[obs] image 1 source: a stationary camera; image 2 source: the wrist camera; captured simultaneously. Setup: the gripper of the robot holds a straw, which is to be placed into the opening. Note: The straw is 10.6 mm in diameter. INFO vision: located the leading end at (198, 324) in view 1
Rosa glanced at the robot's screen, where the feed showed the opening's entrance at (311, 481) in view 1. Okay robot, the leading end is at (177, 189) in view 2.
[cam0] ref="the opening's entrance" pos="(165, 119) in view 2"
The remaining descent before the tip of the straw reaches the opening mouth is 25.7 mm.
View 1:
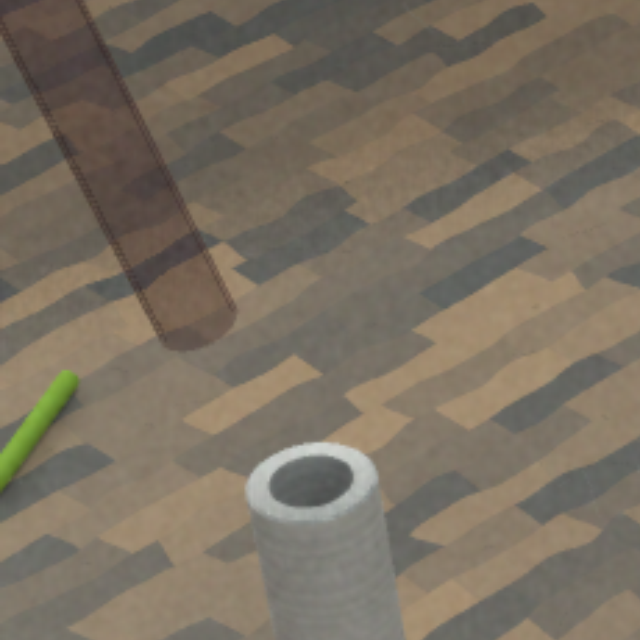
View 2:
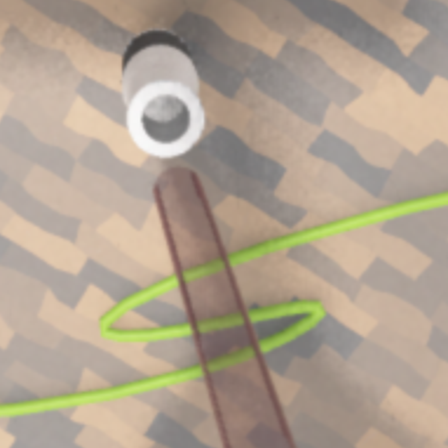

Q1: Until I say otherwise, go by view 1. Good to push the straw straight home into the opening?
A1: No. Tilt the straw's tail end 12.8° to the right, pivoting on its leading end. Shift the straw 10.4 mm to the right and 3.2 mm nearer to the camera. Then push it straight in.
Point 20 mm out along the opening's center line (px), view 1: (288, 359)
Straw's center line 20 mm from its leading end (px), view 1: (137, 203)
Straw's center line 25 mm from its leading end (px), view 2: (194, 241)
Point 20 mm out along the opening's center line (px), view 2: (168, 134)
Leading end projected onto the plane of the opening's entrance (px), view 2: (173, 165)
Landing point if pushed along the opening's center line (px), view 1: (230, 481)
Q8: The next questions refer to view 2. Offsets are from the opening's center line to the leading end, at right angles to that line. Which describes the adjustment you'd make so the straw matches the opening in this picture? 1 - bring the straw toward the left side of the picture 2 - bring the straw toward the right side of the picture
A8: 1
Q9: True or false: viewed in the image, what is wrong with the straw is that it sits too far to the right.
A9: True
